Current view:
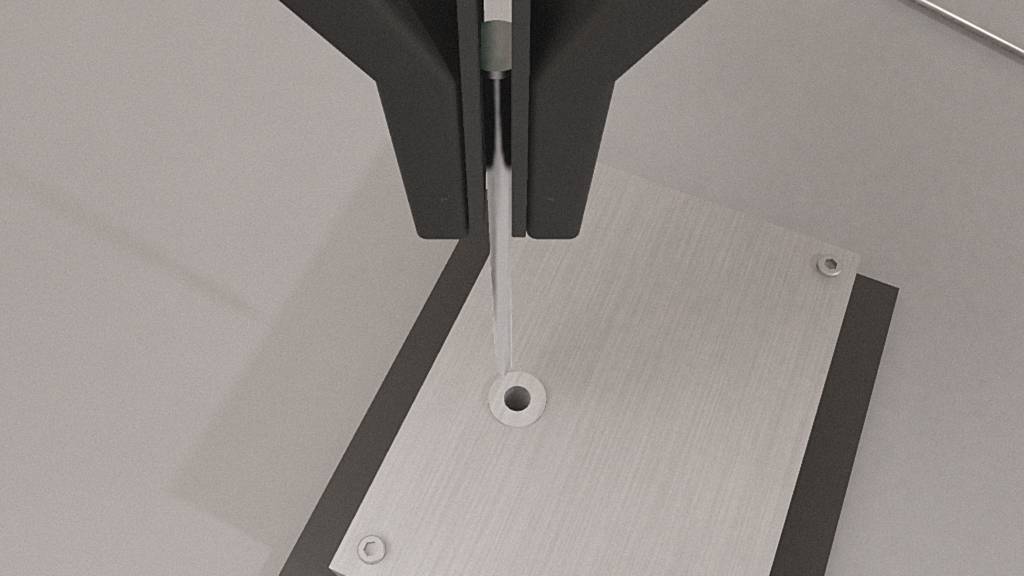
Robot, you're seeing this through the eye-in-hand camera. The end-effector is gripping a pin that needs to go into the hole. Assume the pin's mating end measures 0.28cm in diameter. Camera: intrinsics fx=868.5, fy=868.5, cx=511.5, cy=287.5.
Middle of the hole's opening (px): (517, 398)
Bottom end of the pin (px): (503, 375)
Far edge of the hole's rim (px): (517, 385)
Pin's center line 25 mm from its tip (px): (502, 312)
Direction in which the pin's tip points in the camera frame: [0.00, 0.46, 0.89]
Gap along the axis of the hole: 11.9 mm
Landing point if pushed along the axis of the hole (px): (504, 398)
